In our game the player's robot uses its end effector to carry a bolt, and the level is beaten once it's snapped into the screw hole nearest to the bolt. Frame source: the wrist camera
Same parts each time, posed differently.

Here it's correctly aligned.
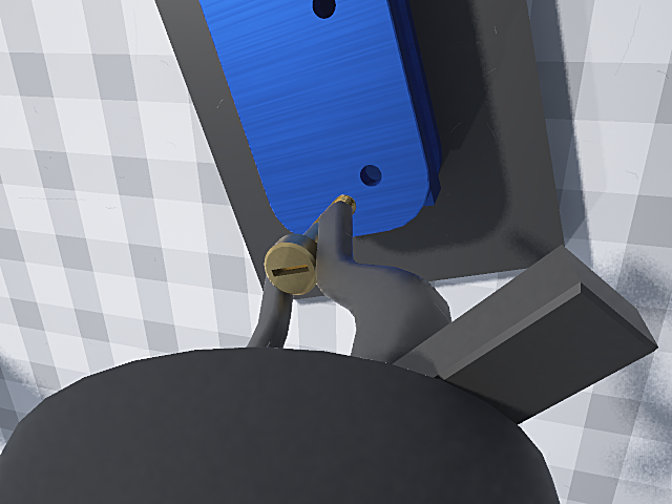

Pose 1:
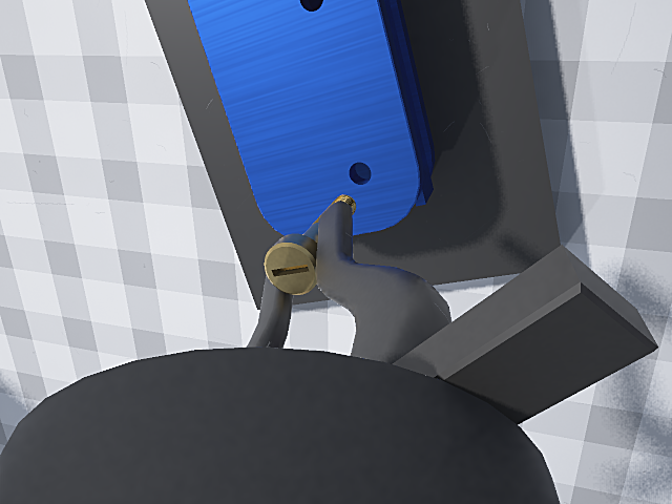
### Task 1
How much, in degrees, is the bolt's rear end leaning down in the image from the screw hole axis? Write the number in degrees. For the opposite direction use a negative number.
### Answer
2
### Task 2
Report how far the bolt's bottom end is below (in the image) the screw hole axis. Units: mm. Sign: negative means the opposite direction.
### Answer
2.7
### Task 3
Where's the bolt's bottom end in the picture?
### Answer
x=345, y=205

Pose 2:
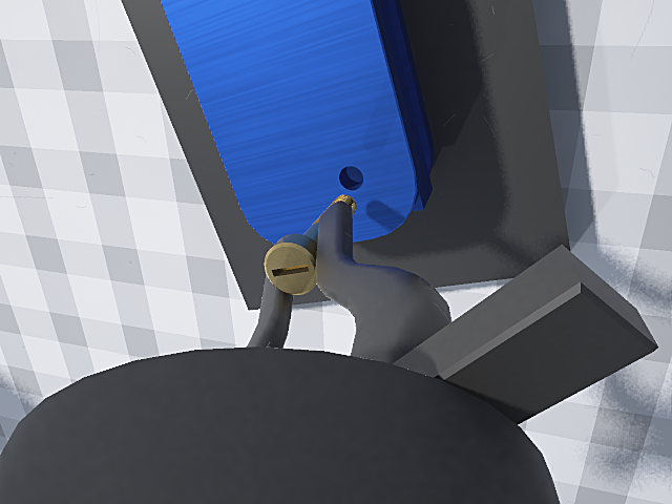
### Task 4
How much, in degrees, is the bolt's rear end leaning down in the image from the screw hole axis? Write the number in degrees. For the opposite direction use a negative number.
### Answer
-2
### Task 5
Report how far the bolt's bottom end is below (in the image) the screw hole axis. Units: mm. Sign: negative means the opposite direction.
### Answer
4.5
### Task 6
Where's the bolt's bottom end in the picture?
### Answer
x=345, y=205

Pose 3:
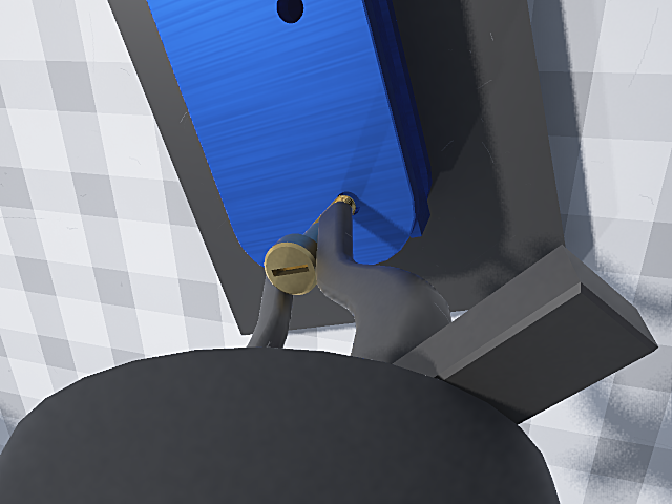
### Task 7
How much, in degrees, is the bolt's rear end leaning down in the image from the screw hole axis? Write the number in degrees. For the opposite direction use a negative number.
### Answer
0
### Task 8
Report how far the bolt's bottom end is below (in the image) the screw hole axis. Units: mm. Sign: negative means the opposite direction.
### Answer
-0.2
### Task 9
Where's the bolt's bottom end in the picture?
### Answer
x=345, y=205

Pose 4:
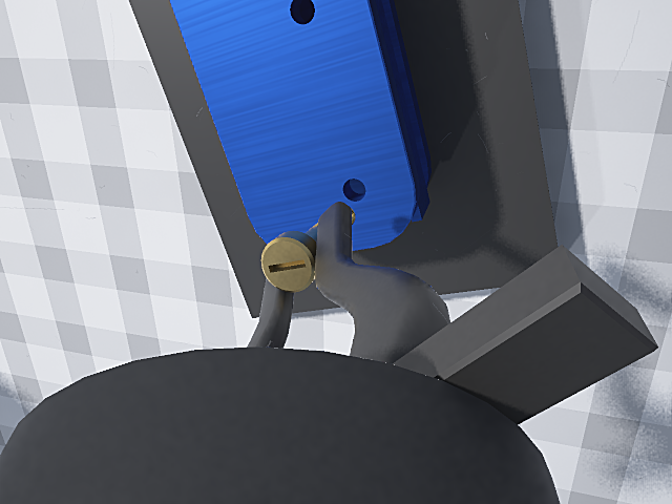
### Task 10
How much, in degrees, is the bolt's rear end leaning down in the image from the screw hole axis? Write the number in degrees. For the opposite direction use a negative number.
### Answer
-6
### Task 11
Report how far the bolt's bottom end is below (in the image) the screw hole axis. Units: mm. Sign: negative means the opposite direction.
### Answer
1.8
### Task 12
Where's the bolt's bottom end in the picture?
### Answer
x=344, y=216

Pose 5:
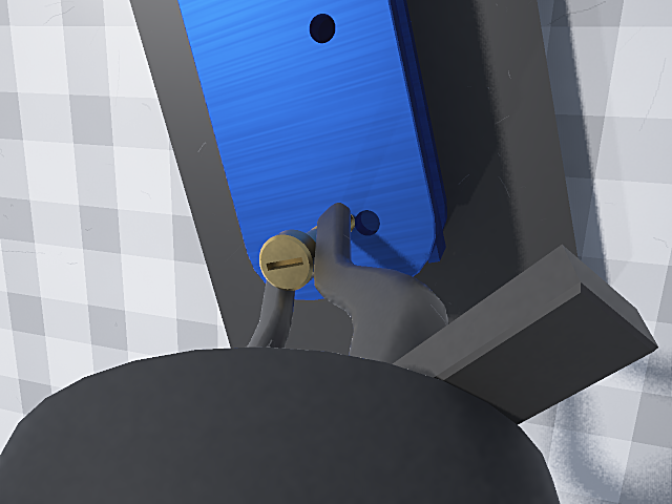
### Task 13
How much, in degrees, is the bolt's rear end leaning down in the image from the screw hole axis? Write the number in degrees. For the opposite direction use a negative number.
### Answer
2
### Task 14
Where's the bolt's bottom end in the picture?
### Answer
x=344, y=222

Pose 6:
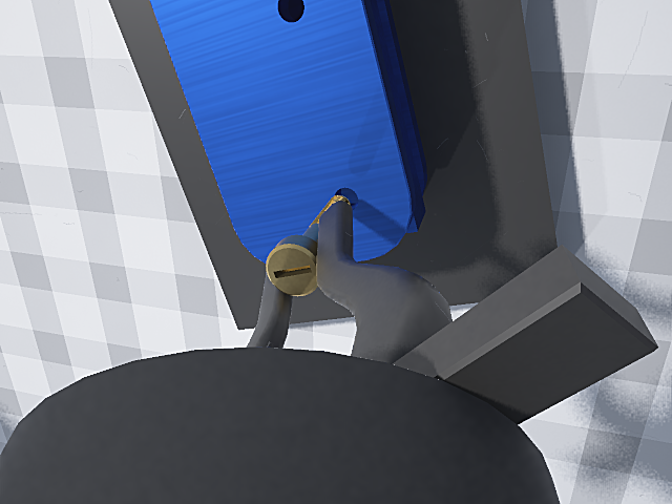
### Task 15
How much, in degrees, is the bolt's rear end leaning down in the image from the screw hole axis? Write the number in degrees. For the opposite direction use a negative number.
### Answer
0
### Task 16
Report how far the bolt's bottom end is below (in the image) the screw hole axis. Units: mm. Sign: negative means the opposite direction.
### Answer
-0.1
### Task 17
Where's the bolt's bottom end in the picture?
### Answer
x=340, y=205

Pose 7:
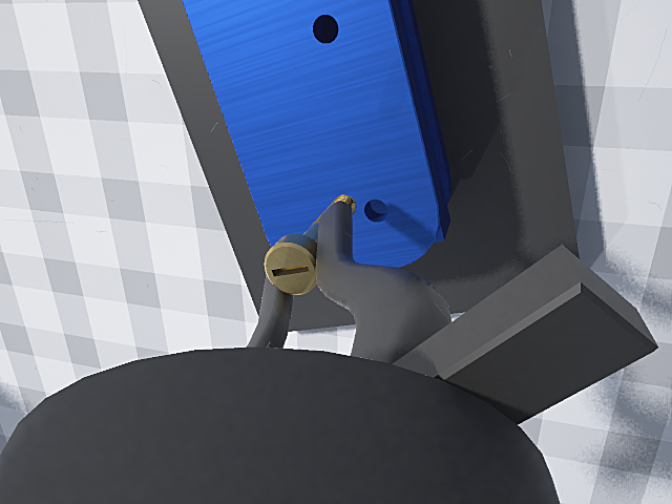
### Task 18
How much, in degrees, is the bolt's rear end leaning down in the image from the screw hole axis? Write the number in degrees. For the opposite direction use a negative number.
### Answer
0
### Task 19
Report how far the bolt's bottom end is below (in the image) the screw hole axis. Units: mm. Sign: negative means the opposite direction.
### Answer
-5.2
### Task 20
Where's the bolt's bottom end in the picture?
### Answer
x=345, y=205
